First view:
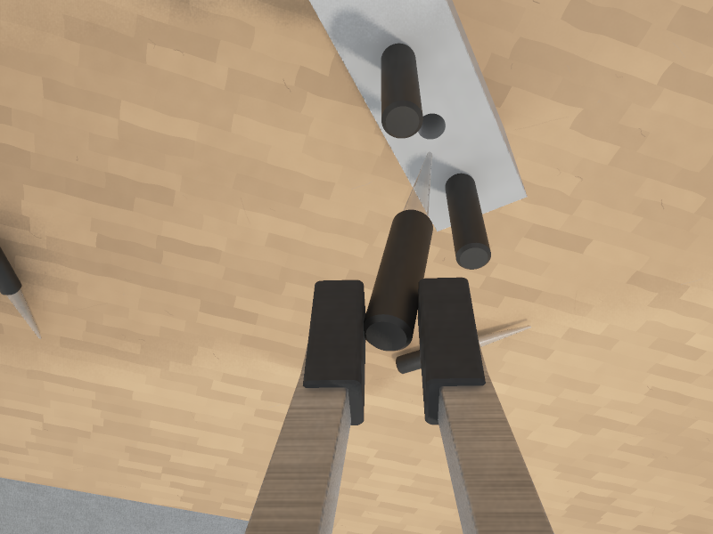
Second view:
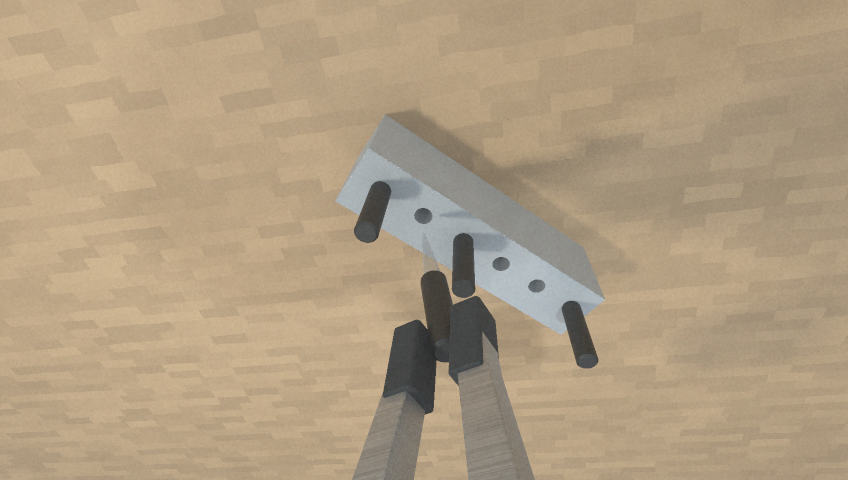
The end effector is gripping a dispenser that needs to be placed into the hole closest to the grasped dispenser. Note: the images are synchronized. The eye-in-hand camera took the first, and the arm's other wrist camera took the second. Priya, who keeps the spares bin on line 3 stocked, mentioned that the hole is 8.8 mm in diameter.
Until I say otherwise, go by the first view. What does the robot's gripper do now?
Tilt the dispenser's tail end 10° to the right and 4° further from the camera, pivoting on its tip. Move the dispenser 1.5 mm to the right. Then guide it straight in.
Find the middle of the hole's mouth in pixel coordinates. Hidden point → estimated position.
(431, 126)
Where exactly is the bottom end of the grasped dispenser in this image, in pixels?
(429, 153)
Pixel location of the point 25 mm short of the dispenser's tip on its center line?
(418, 200)
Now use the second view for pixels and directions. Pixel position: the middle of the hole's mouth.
(423, 216)
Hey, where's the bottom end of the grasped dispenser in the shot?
(423, 234)
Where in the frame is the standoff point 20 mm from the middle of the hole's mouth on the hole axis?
(419, 238)
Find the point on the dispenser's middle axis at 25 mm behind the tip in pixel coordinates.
(430, 264)
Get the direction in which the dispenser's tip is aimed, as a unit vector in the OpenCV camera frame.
[-0.10, -0.49, 0.87]
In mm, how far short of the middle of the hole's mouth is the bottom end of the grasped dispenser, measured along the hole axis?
16.9 mm
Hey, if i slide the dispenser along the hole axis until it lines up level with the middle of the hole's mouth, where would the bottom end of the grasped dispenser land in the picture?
(426, 215)
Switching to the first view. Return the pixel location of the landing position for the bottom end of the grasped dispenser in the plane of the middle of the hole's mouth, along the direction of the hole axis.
(426, 126)
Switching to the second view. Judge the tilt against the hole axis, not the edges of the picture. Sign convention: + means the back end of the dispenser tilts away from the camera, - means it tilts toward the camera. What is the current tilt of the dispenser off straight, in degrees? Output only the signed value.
-5
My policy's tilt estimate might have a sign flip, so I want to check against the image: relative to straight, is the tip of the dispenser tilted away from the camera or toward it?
The tip is tilted away from the camera.
